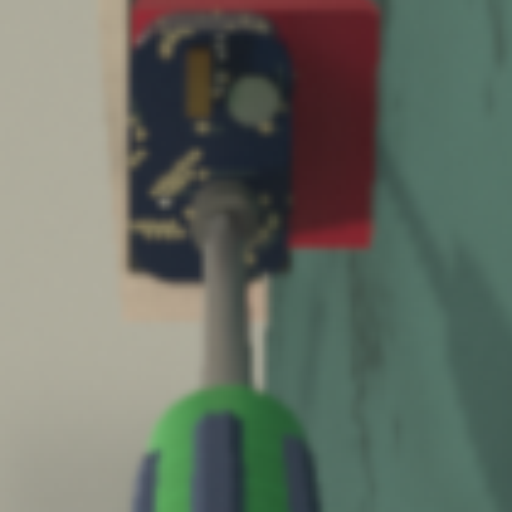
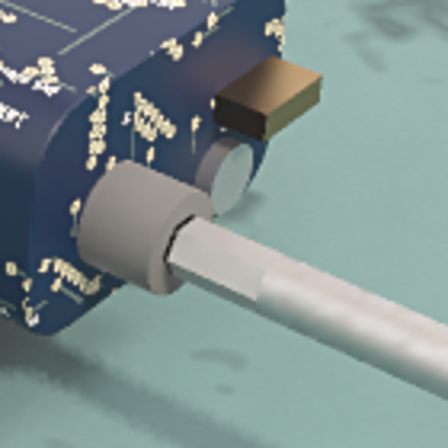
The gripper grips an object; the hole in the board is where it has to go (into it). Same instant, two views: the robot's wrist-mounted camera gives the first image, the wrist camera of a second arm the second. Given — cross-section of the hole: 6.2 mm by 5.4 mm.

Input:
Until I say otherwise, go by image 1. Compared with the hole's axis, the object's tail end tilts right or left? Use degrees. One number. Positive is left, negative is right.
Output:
-0.2
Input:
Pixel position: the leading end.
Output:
(225, 227)
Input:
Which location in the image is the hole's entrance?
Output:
(225, 227)
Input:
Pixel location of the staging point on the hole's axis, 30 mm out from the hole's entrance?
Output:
(225, 300)
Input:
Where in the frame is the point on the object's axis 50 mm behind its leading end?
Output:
(227, 364)
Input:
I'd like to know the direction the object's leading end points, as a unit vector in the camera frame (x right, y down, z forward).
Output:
[0.00, -0.45, 0.89]
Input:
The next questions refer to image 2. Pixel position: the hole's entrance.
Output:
(181, 244)
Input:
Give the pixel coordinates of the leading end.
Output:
(182, 245)
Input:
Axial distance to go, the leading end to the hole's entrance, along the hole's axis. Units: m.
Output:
0.000 m
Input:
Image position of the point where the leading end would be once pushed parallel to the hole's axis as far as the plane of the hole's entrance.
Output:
(181, 244)
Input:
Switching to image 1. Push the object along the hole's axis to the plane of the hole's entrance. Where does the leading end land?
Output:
(225, 227)
